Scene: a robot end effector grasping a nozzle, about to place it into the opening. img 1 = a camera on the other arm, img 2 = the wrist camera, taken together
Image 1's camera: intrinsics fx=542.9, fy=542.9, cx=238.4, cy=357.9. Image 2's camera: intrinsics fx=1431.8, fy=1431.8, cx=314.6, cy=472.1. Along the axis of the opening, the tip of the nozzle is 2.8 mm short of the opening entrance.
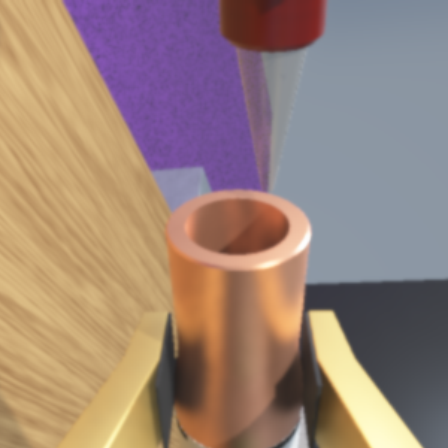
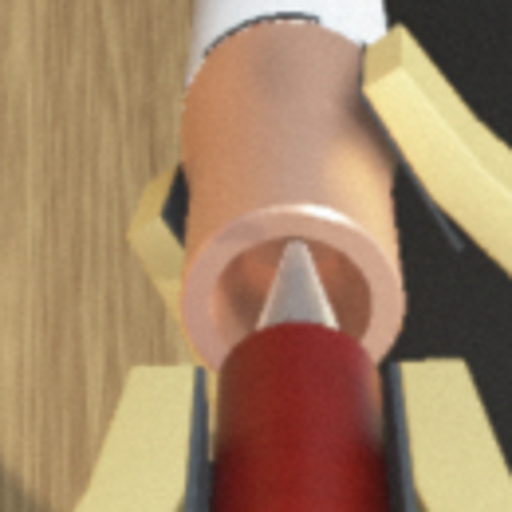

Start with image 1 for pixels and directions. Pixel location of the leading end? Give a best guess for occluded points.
(267, 188)
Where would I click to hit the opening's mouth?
(237, 224)
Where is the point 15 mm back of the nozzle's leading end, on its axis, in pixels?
(270, 100)
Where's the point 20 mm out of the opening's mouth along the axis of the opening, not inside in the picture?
(237, 103)
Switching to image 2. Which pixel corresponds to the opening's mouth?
(291, 308)
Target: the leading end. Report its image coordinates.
(296, 249)
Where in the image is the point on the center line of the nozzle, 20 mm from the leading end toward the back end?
(297, 359)
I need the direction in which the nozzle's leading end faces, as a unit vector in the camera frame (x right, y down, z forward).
[-0.02, -0.63, 0.77]
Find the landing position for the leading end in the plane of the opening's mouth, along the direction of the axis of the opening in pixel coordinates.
(295, 236)
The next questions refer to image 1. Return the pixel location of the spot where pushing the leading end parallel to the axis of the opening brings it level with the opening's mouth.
(267, 202)
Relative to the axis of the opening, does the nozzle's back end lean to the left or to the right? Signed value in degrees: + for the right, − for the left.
-1
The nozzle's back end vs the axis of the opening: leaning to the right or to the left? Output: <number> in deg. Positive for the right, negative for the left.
-1
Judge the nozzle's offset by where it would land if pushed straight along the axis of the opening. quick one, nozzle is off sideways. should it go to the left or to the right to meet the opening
to the left
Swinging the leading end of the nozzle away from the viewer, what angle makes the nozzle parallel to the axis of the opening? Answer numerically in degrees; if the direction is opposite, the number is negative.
-1
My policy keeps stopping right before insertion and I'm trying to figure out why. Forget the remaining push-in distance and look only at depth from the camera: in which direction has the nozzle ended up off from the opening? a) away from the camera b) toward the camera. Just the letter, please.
a
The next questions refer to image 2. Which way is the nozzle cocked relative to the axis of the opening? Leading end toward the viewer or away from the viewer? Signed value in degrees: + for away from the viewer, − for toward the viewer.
-1
